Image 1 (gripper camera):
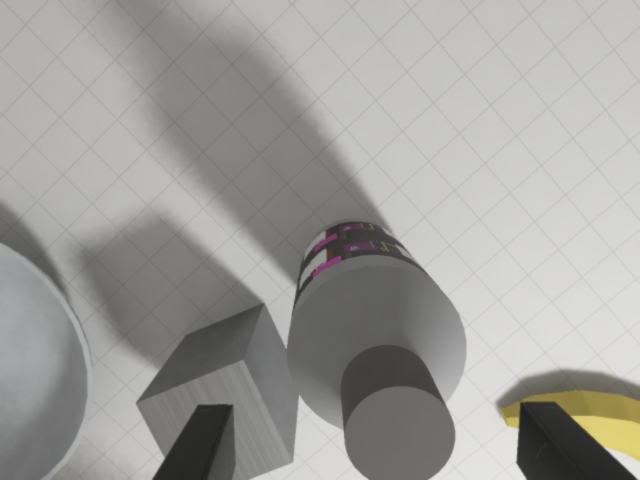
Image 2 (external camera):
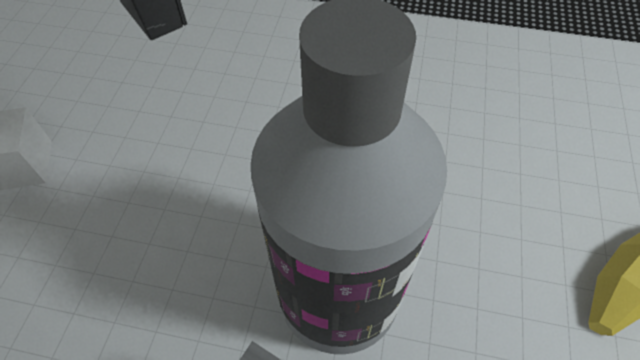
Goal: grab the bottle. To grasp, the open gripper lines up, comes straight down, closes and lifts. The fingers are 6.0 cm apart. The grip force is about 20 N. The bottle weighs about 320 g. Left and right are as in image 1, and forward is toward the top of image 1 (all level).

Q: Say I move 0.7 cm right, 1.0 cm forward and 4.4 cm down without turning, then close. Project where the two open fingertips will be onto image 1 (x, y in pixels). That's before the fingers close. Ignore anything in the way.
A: (282, 320) and (484, 319)

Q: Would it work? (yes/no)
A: no

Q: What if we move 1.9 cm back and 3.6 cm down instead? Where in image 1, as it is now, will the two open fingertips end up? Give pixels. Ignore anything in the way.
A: (257, 424) and (464, 423)

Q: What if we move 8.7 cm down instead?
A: (273, 307) and (429, 305)

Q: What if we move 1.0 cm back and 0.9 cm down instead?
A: (242, 452) and (499, 450)

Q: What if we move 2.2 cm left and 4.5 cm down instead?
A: (186, 351) and (384, 349)
